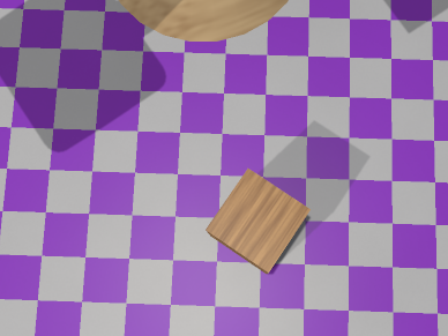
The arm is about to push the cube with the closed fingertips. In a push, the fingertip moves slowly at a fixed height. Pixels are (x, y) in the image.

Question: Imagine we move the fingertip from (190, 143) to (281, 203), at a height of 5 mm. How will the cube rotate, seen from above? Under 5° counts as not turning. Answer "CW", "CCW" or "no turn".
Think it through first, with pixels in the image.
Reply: In the image, it goes mostly right.
The center of mass is at (257, 223).
The push's line passes above the center of mass.
Pushing right, above the center of mass, turns it clockwise.
Answer: CW
